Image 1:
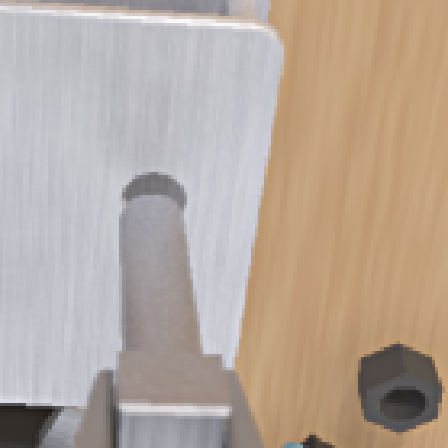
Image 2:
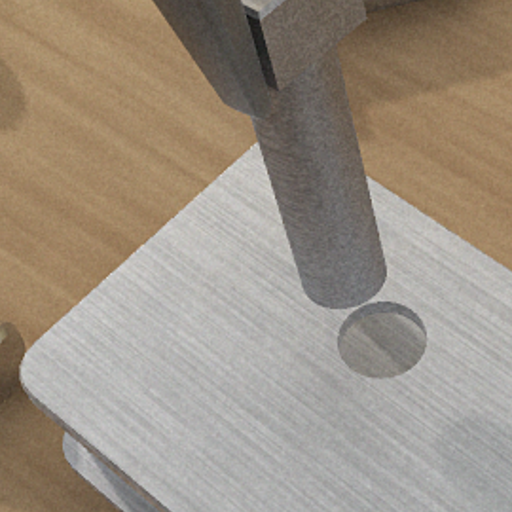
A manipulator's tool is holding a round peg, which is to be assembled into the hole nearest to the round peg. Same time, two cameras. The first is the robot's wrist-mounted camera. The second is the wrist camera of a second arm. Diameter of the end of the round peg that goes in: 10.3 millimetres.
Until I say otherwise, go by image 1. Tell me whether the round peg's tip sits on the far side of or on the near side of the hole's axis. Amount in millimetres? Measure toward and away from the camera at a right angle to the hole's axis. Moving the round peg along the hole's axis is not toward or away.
Near side, 4.4 mm
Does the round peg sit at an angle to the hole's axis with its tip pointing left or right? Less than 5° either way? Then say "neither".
neither
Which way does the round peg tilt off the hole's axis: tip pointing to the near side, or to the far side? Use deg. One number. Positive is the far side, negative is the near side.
8
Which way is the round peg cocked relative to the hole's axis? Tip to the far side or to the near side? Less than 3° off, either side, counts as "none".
Far side
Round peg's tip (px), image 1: x=151, y=223
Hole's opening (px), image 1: x=153, y=199
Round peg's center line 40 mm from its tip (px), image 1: x=167, y=414
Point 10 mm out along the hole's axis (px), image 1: x=153, y=240
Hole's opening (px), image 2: x=382, y=339
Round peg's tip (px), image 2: x=344, y=275
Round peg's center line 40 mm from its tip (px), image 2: x=272, y=7
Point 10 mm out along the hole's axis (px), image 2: x=376, y=296
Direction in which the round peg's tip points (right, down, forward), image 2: [0.15, 0.60, 0.79]
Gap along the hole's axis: 11.1 mm
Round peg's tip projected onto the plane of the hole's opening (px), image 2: x=352, y=324
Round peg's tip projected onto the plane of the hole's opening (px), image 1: x=151, y=178
